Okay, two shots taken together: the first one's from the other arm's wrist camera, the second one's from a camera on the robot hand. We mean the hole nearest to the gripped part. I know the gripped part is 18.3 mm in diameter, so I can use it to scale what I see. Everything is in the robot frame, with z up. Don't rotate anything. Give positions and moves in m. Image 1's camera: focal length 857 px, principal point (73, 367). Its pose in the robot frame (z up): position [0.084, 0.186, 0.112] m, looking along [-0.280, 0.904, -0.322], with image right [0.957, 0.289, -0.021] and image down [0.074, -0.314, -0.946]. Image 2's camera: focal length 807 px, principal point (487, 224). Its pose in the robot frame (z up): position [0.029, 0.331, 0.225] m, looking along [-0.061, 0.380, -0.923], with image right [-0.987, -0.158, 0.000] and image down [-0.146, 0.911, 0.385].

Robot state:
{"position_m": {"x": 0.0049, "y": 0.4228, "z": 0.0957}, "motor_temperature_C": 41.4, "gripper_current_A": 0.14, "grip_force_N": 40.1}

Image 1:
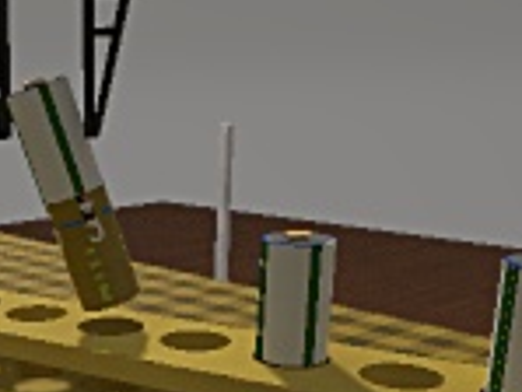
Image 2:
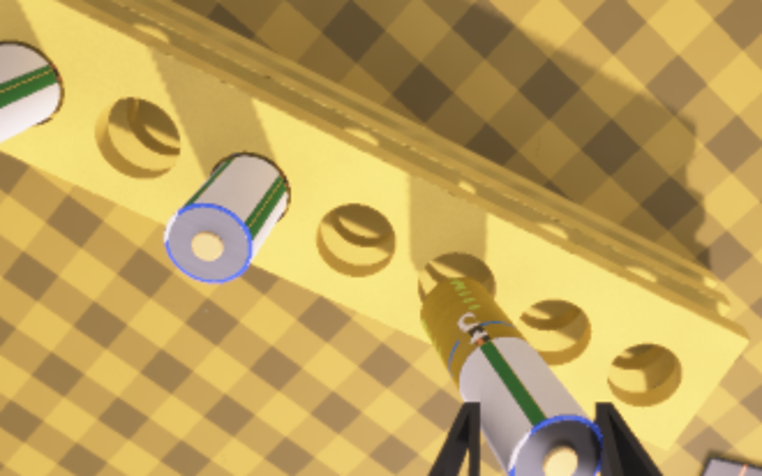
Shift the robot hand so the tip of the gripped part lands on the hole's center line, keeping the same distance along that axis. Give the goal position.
{"x": 0.0052, "y": 0.4204, "z": 0.0957}
